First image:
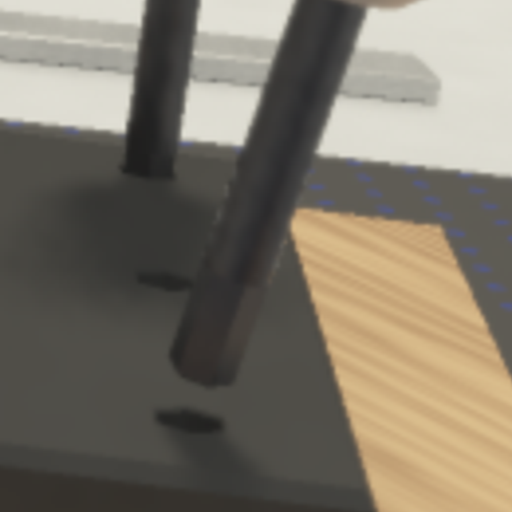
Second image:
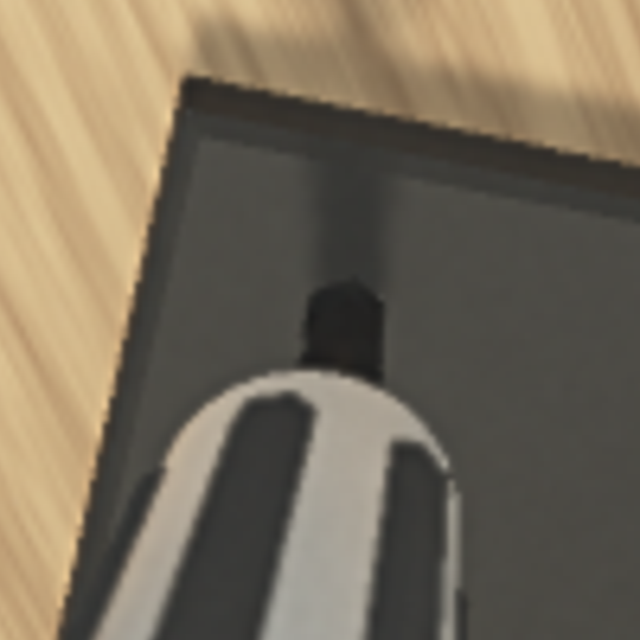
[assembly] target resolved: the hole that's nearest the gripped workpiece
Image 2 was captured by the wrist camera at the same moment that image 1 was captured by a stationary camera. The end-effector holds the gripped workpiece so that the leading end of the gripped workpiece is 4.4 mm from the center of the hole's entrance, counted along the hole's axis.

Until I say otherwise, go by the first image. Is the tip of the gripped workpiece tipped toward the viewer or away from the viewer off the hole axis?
away
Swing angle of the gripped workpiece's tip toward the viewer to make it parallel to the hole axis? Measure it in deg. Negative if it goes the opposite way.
4
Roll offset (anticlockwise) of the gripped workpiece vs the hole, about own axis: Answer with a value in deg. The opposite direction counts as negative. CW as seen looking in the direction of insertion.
14
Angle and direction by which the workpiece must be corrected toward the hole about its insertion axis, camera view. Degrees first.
14° clockwise
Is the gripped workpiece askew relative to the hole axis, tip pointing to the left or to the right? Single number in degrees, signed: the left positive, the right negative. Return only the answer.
10
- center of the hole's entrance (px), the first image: (189, 419)
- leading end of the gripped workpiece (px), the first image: (199, 373)
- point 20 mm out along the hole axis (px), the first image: (223, 196)
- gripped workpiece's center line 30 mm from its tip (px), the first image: (312, 57)
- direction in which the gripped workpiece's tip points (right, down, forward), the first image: [-0.30, 0.92, 0.26]
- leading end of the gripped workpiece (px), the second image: (348, 335)
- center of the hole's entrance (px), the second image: (344, 321)
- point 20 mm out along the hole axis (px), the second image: (368, 432)
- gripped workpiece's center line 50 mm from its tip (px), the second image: (292, 581)
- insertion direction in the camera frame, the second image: [-0.14, -0.31, 0.94]
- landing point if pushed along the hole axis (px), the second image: (343, 313)
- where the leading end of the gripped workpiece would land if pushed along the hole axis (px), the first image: (192, 422)
